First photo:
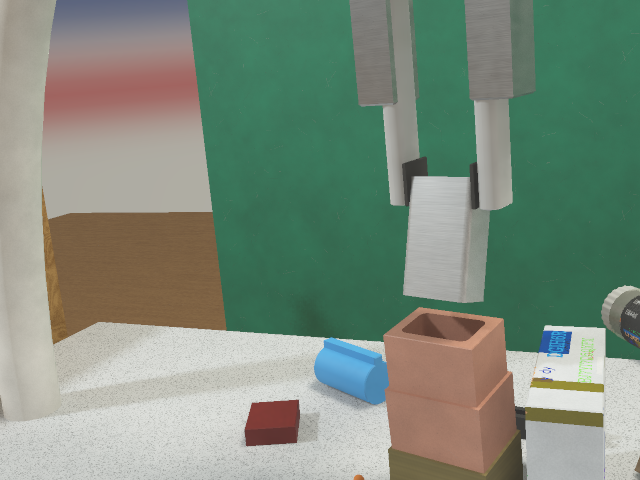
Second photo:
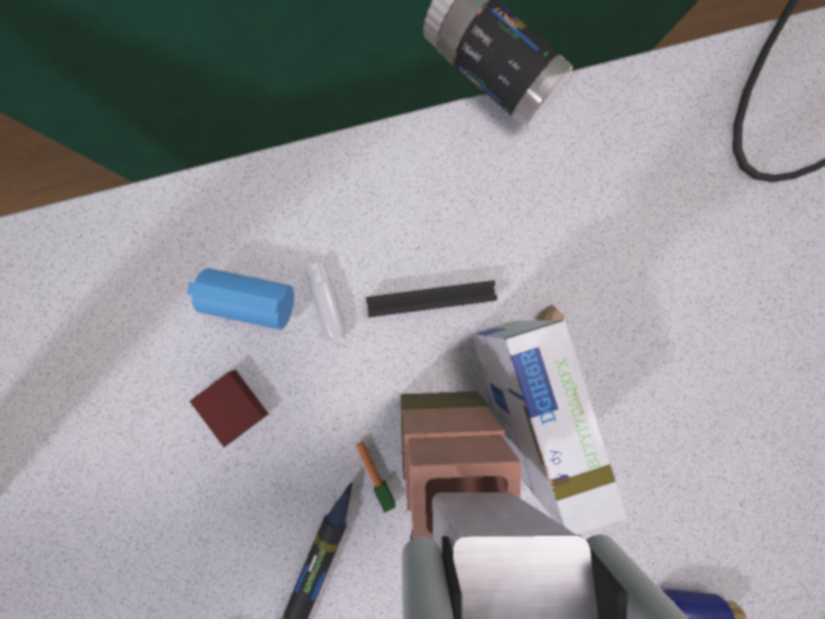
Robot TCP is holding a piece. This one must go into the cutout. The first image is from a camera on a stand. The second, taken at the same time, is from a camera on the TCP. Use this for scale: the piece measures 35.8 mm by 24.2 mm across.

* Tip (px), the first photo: [442, 297]
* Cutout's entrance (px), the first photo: [443, 326]
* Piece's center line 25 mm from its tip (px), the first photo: [446, 249]
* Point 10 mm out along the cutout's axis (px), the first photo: [441, 308]
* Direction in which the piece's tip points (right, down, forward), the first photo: [-0.07, 1.00, 0.02]
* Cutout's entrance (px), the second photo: [466, 504]
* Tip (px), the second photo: [476, 524]
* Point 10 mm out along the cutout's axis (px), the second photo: [471, 518]
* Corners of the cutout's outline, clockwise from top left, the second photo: [424, 478], [507, 475], [508, 530], [426, 534]
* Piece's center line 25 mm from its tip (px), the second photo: [490, 544]
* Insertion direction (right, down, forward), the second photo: [-0.02, -0.06, 1.00]
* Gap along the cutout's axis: 1.6 cm
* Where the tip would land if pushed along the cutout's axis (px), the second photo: [468, 502]
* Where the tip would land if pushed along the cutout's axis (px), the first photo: [445, 326]

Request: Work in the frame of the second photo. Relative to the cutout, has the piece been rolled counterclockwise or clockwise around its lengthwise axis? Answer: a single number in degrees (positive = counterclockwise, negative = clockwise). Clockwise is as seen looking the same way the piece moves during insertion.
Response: -2

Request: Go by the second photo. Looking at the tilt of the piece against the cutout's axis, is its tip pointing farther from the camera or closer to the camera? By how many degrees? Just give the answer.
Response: 19° farther

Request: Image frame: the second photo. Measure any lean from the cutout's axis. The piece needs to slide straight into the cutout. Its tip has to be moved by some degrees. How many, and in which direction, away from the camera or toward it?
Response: 19 degrees, toward the camera.

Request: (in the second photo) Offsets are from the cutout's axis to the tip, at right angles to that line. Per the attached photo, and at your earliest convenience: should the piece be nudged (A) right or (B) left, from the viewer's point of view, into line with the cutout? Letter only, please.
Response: B

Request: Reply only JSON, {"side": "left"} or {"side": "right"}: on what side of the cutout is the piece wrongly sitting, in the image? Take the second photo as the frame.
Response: {"side": "right"}

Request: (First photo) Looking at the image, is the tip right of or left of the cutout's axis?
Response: Right

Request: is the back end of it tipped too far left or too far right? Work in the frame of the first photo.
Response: right

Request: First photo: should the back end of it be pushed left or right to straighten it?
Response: left

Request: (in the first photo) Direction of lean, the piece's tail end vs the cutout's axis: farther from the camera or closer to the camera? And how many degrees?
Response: 17° farther

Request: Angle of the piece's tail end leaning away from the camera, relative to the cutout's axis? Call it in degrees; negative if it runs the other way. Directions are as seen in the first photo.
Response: 17
